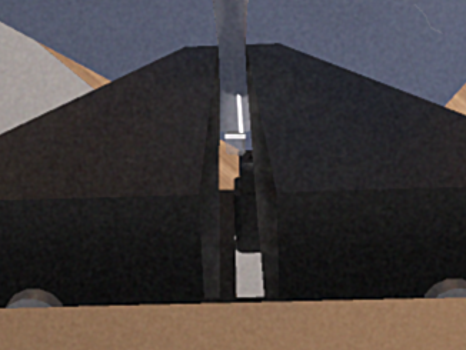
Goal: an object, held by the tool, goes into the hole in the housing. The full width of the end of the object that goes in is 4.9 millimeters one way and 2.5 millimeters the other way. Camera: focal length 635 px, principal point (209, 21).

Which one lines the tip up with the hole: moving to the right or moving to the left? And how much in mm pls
5 mm right

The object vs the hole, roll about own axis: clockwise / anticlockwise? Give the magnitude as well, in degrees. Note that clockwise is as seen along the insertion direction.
Can't tell exactly from this view: probably between 17° clockwise and 18° anticlockwise. A closer look or another angle would help.

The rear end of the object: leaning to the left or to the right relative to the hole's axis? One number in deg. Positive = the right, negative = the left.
0

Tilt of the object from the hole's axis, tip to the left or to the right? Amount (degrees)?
0°

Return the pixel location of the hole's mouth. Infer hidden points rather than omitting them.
(257, 156)

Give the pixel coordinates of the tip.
(236, 153)

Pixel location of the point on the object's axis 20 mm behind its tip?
(233, 76)

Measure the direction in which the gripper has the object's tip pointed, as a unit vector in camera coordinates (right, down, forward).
[0.04, 0.97, 0.23]

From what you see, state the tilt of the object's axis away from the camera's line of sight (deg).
65

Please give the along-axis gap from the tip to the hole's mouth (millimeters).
2

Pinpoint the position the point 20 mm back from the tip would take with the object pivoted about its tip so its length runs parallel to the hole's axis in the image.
(233, 76)

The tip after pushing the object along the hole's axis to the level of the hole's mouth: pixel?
(236, 158)

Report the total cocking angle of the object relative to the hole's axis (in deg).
0
